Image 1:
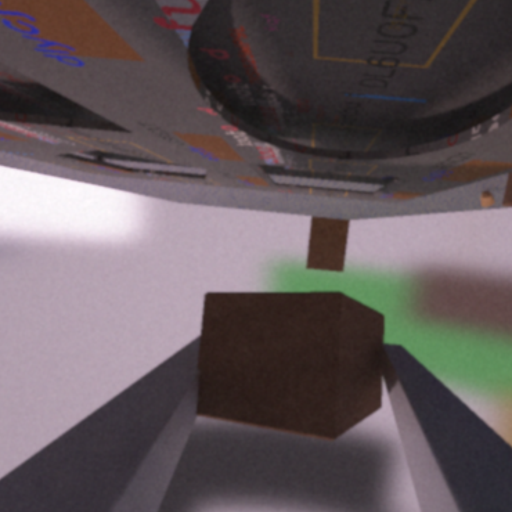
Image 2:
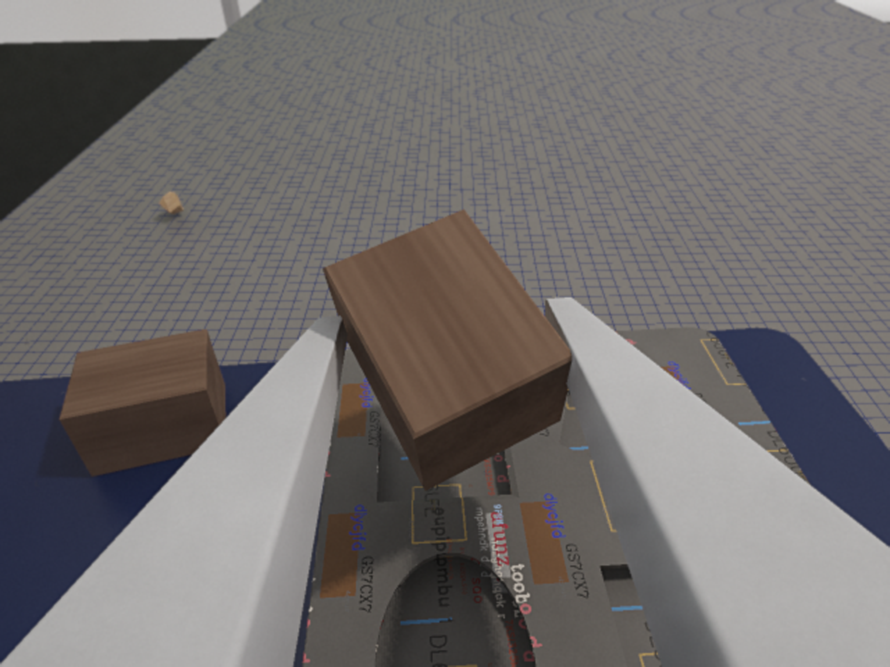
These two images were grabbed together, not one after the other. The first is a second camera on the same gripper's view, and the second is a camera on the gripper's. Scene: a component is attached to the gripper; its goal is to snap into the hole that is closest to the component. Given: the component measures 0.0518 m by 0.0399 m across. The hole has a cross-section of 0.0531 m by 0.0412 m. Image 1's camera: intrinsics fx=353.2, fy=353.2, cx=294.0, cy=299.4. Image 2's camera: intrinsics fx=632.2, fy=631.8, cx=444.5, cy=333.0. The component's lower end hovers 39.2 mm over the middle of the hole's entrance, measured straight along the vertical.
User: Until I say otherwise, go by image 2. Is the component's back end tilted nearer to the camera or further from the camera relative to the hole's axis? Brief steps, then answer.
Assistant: Leading end at (447,378)
30 mm back along its center line: (442,317)
If it were straight, that would be at (445,289)
The difference has a component of 23.0 px nearer to the camera
At about 2.39 px/mm, that's 23.0 / 2.39 = 9.6 mm
Its back end leans asin(9.6 / 30) = 19° that way, so its leading end points further from the camera
Answer: Nearer

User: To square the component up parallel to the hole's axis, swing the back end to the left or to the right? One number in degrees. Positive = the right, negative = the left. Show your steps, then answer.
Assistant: Leading end at (447,378)
30 mm back along its center line: (442,317)
If it were straight, that would be at (445,289)
The difference has a component of 4.0 px to the left
At about 4.12 px/mm, that's 4.0 / 4.12 = 1.0 mm
Its back end leans asin(1.0 / 30) = 2° that way, so its leading end points to the right
Answer: 2

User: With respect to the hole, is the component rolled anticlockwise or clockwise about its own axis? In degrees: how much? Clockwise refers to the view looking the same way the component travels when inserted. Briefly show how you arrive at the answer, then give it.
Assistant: Across its leading end, its midline runs from (385,408) to (507,349)
Matched to the hole, that would run from (378,384) to (516,373)
So it's rolled about 24° anticlockwise
Answer: 24° anticlockwise

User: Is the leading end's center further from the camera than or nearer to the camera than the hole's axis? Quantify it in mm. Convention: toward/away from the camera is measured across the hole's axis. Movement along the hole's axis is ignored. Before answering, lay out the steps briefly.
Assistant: Image 2: leading end at (447,378), hole at (440,431)
Image 1: leading end at (306,304), hole at (326,183)
Let g be the gap along the axis, d the offset away from image 2's camera, and s the offset to the right in image 2
s ≈ 3.0 mm
In image 2 it looks 14.5 mm out along the axis: 0.68 g + 0.73 d - 0.01 s = 14.5
In image 1 it looks 37.0 mm out along the axis: 0.99 g + 0.12 d - 0.01 s = 37.0
Solving: g = 39.4 mm, d = -16.8 mm
Answer: 16.8 mm nearer

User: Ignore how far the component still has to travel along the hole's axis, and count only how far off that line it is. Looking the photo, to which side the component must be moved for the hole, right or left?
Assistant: Left

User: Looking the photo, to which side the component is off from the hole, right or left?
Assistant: Right

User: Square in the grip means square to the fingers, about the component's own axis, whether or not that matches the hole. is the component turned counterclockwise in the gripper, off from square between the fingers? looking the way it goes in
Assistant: yes

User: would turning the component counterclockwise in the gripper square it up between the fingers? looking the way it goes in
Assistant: no
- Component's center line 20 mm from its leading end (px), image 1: (302,367)
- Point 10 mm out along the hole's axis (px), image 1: (322,213)
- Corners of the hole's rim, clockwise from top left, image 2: (380,381), (492,375), (511,492), (376,500)
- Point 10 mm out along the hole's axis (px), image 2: (439,410)
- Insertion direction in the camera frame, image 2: [0.02, 0.79, 0.62]
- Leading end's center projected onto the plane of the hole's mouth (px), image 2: (450,470)
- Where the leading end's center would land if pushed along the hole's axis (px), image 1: (320,176)

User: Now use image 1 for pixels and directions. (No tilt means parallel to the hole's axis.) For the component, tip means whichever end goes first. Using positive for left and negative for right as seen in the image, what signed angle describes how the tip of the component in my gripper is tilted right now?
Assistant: 3°

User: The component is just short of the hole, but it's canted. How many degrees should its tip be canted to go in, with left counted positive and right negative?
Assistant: -3°

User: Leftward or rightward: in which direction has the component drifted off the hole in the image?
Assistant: Leftward

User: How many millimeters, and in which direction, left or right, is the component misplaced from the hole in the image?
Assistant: 2.2 mm, left
